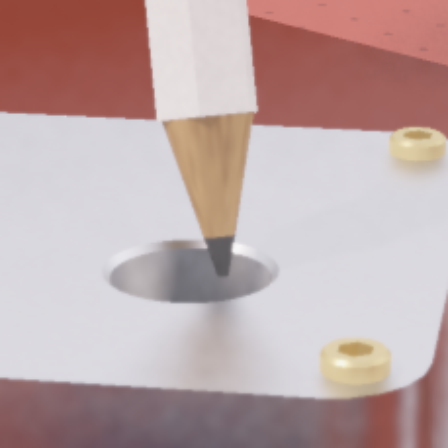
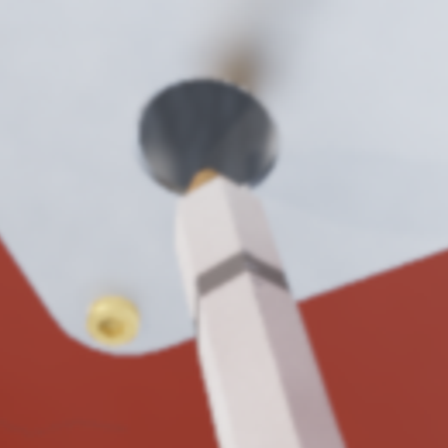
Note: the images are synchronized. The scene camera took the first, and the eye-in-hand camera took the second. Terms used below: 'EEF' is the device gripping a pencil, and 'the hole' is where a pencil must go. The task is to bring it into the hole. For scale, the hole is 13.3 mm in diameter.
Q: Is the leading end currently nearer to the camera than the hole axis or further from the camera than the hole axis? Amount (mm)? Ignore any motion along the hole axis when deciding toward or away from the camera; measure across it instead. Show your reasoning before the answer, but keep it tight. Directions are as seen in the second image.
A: The second image: leading end at (203, 171), hole at (205, 140)
The first image: leading end at (223, 276), hole at (190, 270)
Let g be the gap along the axis, d the offset away from the second image's camera, and s the offset to the right in the second image
s ≈ 0.3 mm
In the second image it looks 2.9 mm out along the axis: 0.59 g + 0.81 d = 2.9
In the first image it looks -0.5 mm out along the axis: 0.93 g - 0.25 d + 0.26 s = -0.5
Solving: g = 0.3 mm, d = 3.4 mm
Answer: Further, 3.4 mm
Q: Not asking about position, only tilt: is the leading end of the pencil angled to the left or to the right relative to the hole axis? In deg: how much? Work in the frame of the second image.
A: Left, 9°
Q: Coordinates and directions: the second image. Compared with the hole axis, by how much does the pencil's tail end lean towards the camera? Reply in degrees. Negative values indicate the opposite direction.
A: 17
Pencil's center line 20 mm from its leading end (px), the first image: (199, 30)
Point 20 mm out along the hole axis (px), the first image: (190, 34)
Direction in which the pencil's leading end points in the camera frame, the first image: [0.10, 0.99, -0.06]
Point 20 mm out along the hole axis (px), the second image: (182, 273)
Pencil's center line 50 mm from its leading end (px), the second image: (270, 408)
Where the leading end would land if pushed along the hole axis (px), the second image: (204, 169)
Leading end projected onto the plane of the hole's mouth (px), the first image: (223, 279)
